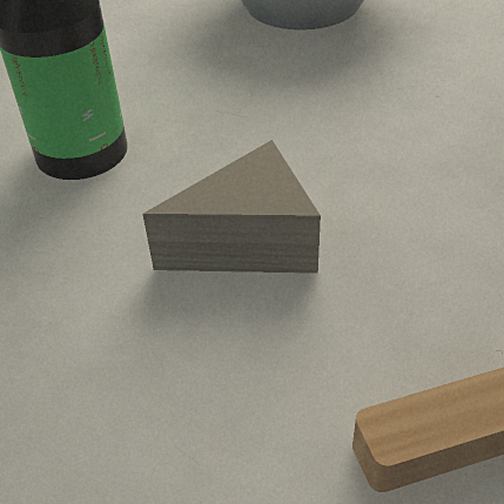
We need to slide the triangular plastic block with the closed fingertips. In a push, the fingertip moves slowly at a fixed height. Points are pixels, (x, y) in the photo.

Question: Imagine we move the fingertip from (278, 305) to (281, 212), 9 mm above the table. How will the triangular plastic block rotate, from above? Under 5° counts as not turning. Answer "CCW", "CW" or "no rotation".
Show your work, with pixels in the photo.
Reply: In the photo, it goes mostly up.
The center of mass is at (247, 217). Projected to the push's height, it's at (247, 230).
The push's line passes right of the center of mass.
Pushing up, right of the center of mass, turns it counterclockwise.
Answer: CCW
